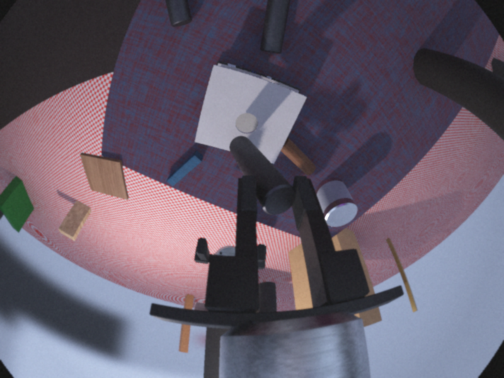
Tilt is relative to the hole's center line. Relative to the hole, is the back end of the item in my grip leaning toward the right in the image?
Yes
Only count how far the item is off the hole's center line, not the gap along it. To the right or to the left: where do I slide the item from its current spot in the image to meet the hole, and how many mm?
To the right, 6.5 mm
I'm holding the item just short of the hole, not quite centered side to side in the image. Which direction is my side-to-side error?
Leftward.
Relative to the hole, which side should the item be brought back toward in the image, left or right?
Right
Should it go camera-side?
Yes.
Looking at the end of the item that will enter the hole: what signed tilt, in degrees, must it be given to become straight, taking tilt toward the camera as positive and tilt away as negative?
7°
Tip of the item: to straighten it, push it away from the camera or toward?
Toward
